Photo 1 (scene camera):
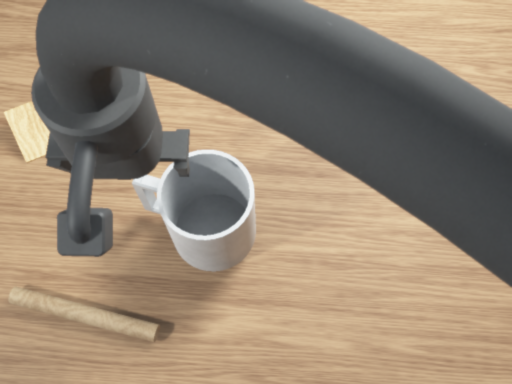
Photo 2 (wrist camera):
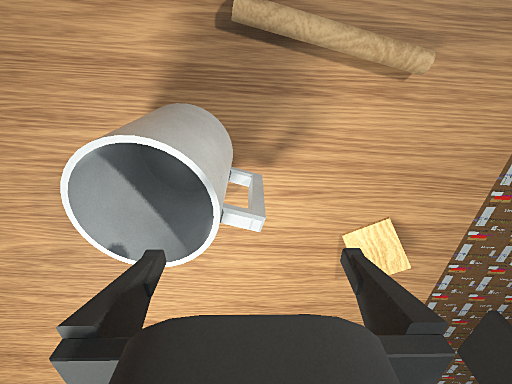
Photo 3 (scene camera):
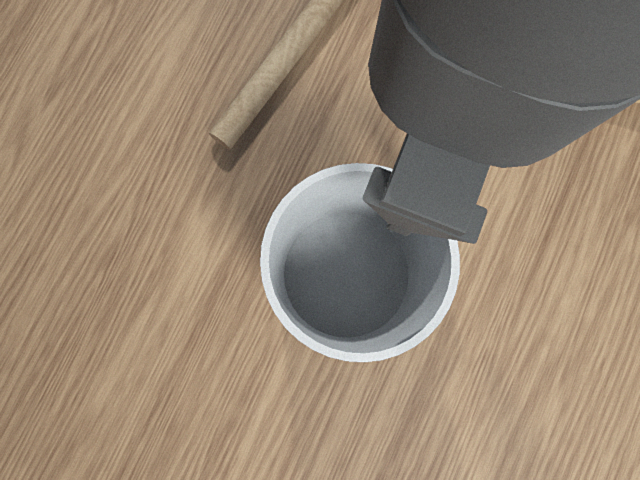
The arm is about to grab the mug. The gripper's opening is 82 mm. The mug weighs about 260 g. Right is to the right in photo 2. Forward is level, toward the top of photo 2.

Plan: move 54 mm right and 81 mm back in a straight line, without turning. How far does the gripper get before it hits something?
All the way
